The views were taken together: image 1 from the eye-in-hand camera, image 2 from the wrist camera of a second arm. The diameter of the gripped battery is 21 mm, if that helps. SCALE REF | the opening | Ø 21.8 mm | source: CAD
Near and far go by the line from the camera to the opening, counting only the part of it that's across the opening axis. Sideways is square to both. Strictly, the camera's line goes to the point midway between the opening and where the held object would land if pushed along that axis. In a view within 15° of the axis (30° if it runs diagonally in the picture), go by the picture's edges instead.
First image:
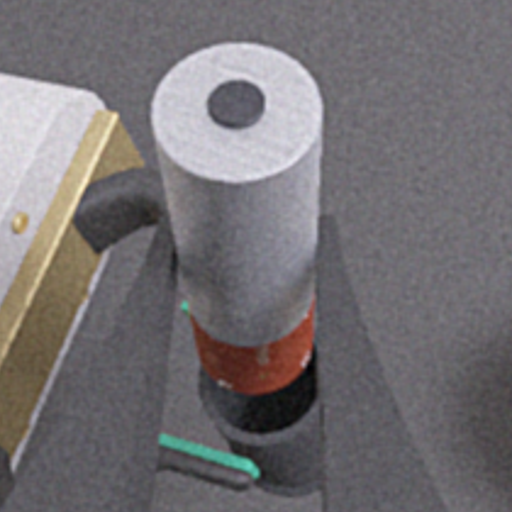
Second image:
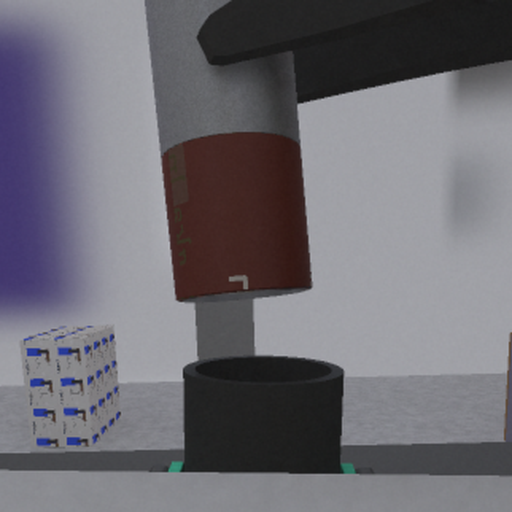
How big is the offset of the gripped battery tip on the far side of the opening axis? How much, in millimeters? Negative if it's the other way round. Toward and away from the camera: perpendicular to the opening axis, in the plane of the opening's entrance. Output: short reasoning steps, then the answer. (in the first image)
The first image: tip at (254, 337), opening at (264, 375)
The second image: tip at (244, 296), opening at (263, 368)
Let g be the gap along the axis, d the offset away from the first image's camera, and s the offset to the right in the first image
s ≈ 1.4 mm
In the first image it looks 6.7 mm out along the axis: 0.34 g + 0.94 d - 0.01 s = 6.7
In the second image it looks 11.0 mm out along the axis: 0.98 g - 0.13 d + 0.13 s = 11.0
Solving: g = 11.4 mm, d = 3.0 mm
So: +3.0
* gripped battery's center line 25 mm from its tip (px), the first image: (249, 273)
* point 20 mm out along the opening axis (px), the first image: (245, 338)
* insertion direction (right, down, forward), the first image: [0.14, 0.54, 0.83]
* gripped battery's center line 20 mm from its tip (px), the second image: (231, 163)
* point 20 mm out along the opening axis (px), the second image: (265, 239)
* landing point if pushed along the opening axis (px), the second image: (244, 369)
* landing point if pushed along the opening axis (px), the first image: (264, 358)
